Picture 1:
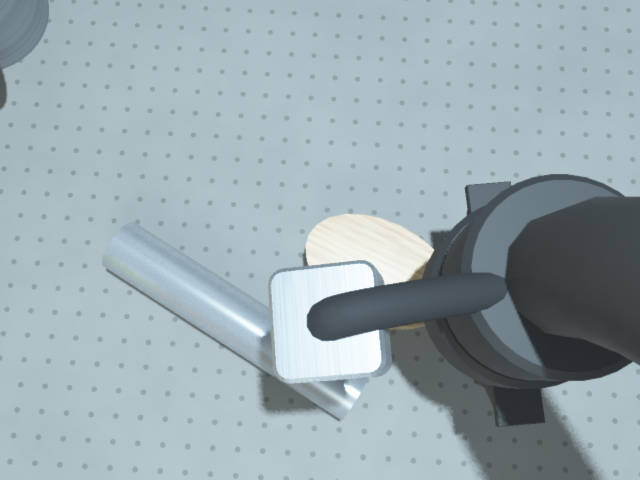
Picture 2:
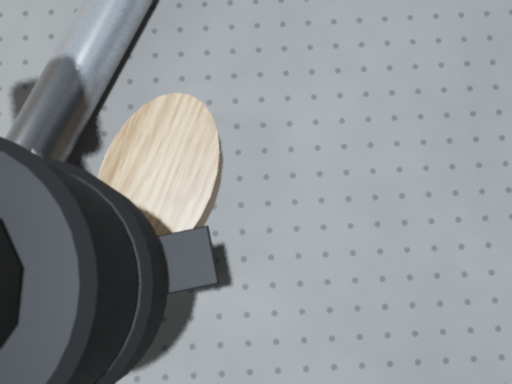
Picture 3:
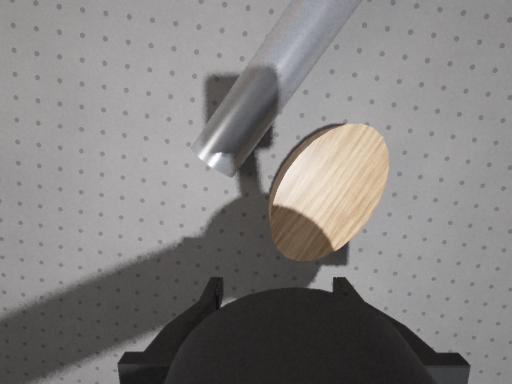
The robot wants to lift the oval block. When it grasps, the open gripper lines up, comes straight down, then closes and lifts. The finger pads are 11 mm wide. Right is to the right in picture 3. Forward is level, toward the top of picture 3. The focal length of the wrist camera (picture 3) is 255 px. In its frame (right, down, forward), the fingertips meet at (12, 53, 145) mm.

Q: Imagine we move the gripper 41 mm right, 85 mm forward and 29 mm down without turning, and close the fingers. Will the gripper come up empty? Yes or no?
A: Yes

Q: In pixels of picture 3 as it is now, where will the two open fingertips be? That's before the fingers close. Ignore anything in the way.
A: (292, 134) and (393, 133)

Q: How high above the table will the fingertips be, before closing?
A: 19 mm

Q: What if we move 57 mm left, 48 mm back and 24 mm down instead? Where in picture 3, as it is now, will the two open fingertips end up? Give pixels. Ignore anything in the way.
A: (149, 329) and (237, 329)

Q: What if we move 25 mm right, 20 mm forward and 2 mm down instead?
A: (267, 251) and (378, 250)

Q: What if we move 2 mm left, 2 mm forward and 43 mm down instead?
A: (229, 250) and (313, 250)

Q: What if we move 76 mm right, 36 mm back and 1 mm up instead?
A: (353, 344) and (459, 344)

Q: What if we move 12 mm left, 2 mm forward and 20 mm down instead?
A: (209, 265) and (305, 265)

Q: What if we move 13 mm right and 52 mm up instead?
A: (239, 361) and (407, 362)
